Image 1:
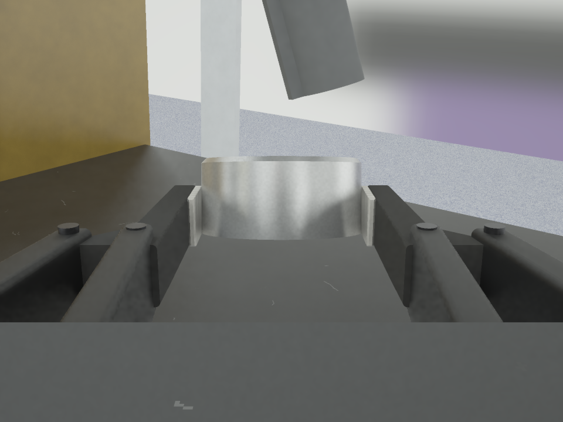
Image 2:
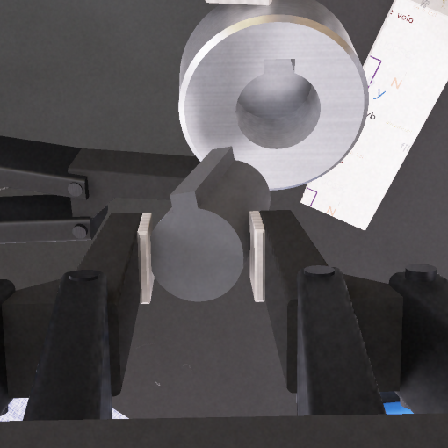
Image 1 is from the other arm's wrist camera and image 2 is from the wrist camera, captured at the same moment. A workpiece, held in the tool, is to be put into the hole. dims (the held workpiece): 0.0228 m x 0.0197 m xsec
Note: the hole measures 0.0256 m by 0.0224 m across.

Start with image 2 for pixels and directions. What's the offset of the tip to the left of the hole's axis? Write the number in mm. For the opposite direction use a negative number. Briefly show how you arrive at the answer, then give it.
Tip at [231, 197], hole at [278, 110]
Gap along the axis ≈ 20.5 mm
Pushed straight in, it lands at [228, 160]
Its miss has a component of 55.6 px left
Scale that way ≈ 3.74 px/mm
Offset = 55.6 / 3.74 = 14.9 mm
So: 14.9
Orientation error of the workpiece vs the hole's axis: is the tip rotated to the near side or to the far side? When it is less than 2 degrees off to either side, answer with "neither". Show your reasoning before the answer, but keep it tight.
Tip at [231, 197]
30 mm back along its center line: [210, 230]
If it were straight, that would be at [236, 264]
The difference has a component of 32.9 px to the near side
At about 3.8 px/mm, that's 32.9 / 3.8 = 8.7 mm
Its tail end leans asin(8.7 / 30) = 17° that way, so its tip points to the far side
So: far side
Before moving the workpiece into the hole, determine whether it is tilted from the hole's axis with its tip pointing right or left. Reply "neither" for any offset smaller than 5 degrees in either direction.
right
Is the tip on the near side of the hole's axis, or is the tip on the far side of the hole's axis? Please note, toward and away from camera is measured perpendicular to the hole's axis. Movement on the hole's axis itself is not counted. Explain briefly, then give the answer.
Image 2: tip at [231, 197], hole at [278, 110]
Image 1: tip at [331, 87], hole at [282, 158]
Let g be the gap along the axis, d the offset away from image 2's camera, and s the offset to the right in image 2
s ≈ -14.9 mm
In image 2 it looks 18.8 mm out along the axis: 0.42 g + 0.91 d + 0.07 s = 18.8
In image 1 it looks 20.9 mm out along the axis: 1.0 g - 0.03 s = 20.9
Solving: g = 20.5 mm, d = 12.4 mm
So: far side
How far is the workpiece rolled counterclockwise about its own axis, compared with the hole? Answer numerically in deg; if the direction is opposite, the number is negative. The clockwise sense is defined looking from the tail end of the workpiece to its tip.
12
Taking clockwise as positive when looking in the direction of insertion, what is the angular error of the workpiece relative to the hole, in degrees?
-12°
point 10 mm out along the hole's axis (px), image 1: [282, 127]
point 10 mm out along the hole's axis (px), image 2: [281, 127]
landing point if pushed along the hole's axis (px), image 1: [331, 157]
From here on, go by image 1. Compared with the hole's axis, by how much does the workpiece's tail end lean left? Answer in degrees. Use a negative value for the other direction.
15
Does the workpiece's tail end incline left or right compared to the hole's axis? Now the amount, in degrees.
left, 15 degrees
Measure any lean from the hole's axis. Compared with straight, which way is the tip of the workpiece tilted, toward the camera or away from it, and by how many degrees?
Away from the camera, 12°
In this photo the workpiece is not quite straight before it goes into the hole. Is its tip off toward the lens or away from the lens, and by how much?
Away from the lens, 12°
